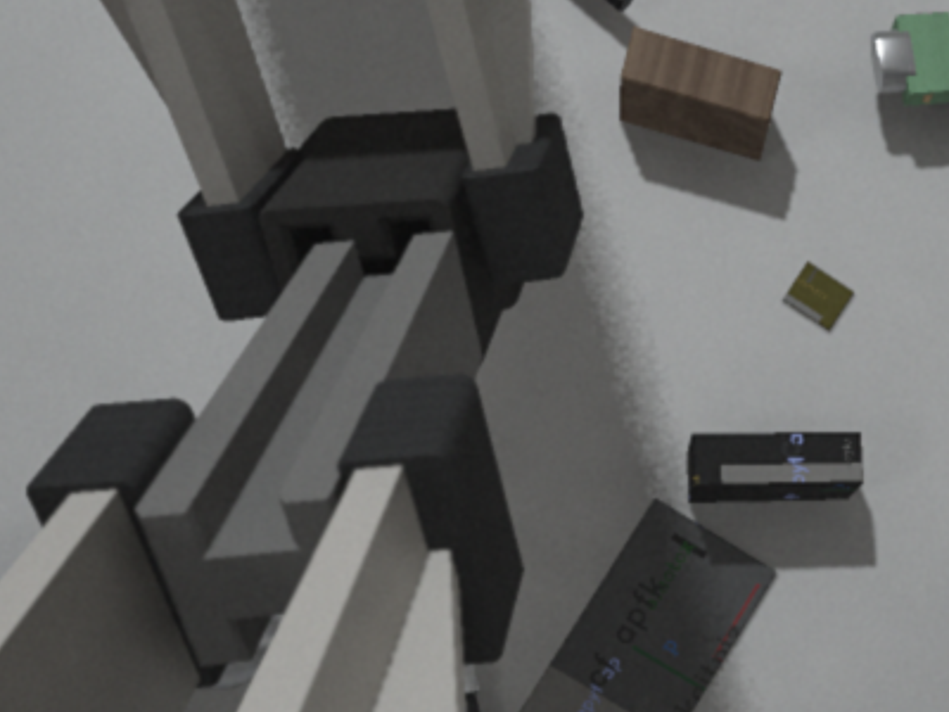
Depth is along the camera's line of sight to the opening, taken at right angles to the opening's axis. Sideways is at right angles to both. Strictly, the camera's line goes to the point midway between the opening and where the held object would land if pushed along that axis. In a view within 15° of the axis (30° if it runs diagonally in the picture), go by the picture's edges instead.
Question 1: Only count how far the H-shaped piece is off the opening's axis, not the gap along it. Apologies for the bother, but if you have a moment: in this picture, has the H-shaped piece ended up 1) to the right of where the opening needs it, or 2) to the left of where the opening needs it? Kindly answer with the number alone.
1
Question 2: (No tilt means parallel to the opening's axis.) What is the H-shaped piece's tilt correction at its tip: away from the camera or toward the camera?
The tip needs 2° toward the camera.
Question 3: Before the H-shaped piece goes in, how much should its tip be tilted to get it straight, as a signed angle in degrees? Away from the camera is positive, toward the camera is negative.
-2°
